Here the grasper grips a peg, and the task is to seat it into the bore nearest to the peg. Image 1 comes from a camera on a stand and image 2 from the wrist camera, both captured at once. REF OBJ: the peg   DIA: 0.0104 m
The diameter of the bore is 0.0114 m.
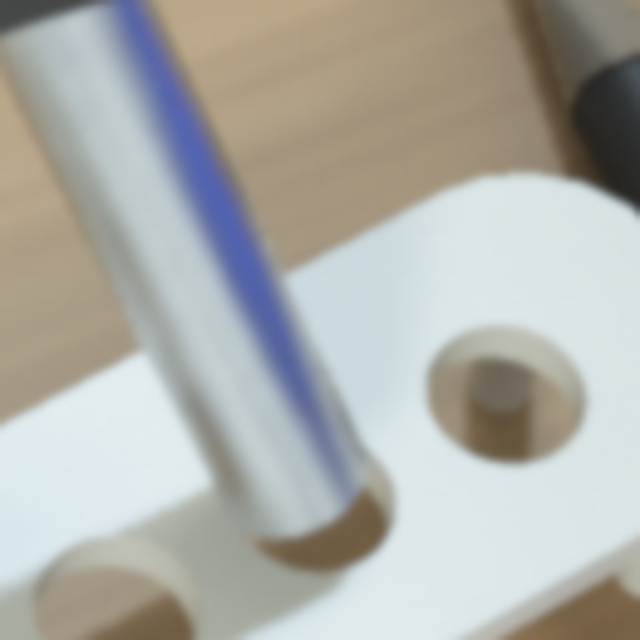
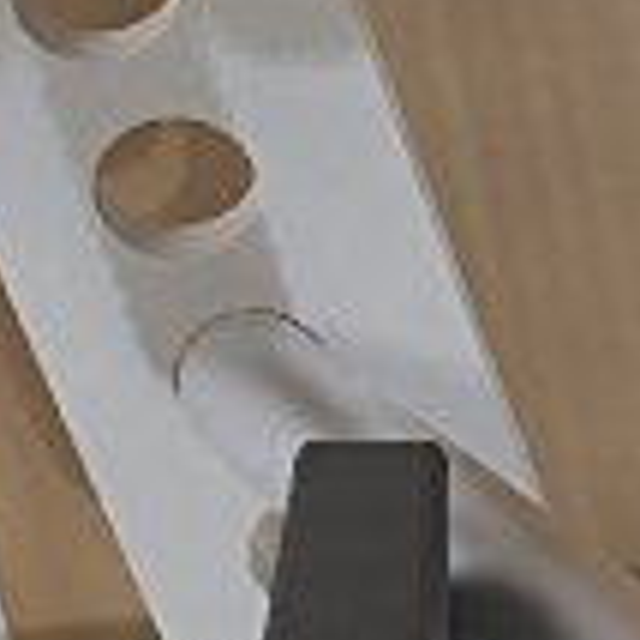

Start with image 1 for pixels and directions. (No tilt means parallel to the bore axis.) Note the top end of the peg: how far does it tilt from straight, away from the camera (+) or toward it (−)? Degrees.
4°
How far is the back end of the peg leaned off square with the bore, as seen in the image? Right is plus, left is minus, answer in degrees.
-26°
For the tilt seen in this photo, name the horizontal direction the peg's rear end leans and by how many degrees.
Left, 26°
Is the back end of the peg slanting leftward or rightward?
It slants leftward.
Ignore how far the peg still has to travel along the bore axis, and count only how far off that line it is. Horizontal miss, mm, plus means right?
-1.7 mm
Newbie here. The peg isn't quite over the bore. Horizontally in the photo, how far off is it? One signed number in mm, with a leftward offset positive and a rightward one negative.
+1.7 mm
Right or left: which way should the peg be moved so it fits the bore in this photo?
right
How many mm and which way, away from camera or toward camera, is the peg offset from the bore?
1.0 mm toward the camera.
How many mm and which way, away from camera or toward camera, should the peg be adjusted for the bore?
1.0 mm away from the camera.
